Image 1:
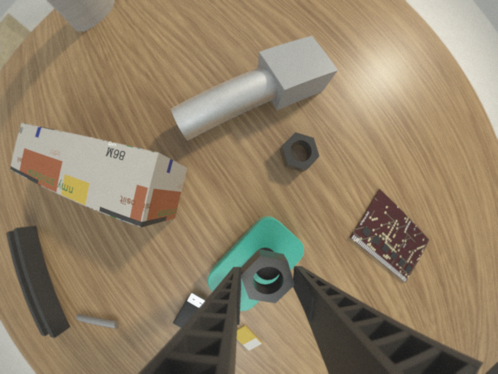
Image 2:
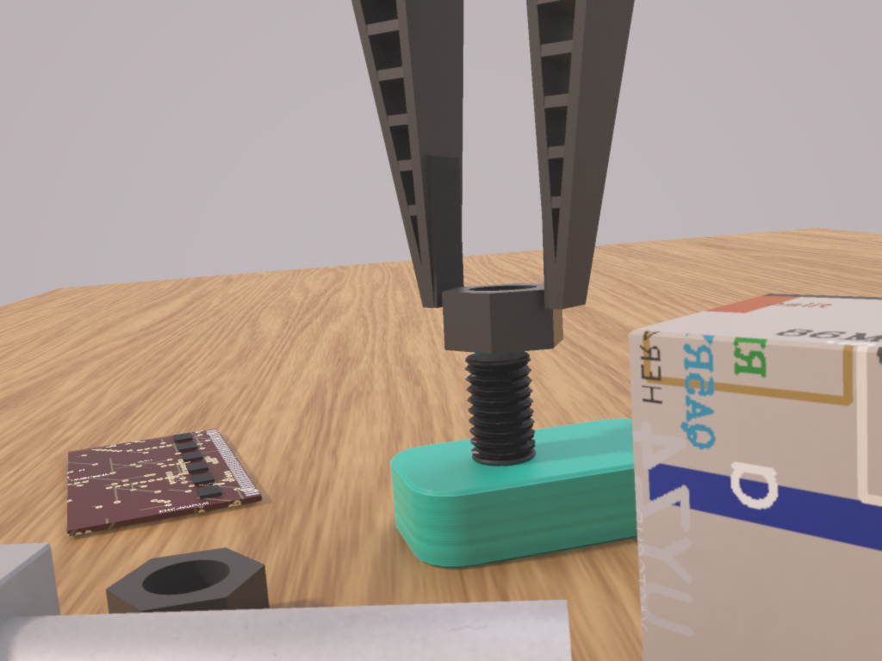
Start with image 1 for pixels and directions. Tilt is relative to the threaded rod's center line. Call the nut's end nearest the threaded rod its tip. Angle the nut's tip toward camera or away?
away

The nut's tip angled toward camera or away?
toward

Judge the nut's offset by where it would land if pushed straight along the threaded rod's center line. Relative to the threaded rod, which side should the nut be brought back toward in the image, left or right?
Right

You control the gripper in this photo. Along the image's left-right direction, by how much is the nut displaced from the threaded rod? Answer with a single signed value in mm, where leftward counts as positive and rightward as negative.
+1.9 mm

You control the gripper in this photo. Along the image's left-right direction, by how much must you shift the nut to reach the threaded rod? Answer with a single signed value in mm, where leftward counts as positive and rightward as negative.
-1.9 mm
